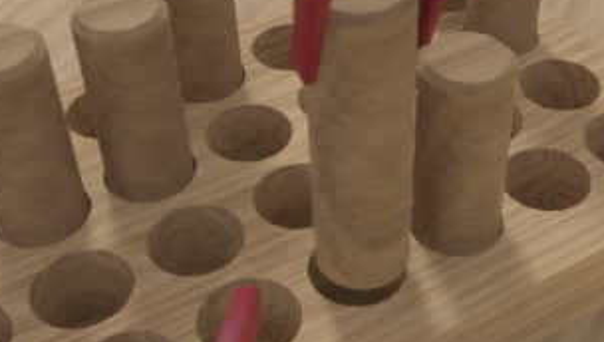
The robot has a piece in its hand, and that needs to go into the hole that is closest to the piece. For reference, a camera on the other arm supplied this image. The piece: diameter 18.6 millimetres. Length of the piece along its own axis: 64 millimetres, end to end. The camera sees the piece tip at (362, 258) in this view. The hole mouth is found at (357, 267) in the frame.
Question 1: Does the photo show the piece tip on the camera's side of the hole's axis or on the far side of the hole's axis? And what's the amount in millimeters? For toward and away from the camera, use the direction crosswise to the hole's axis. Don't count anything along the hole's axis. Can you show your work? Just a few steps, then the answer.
Tip at (362, 258), hole at (357, 267)
Gap along the axis ≈ 3.1 mm
Pushed straight in, it lands at (362, 268)
Its miss has a component of 1.6 px towards the camera
Scale that way ≈ 3.81 px/mm
Offset = 1.6 / 3.81 = 0.4 mm
Answer: 0.4 mm to the camera's side
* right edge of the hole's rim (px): (407, 266)
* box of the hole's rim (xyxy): [307, 230, 407, 306]
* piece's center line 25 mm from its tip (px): (361, 165)
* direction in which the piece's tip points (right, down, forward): [-0.02, 0.75, 0.66]
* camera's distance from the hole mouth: 20.6 cm
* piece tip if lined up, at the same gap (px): (357, 256)
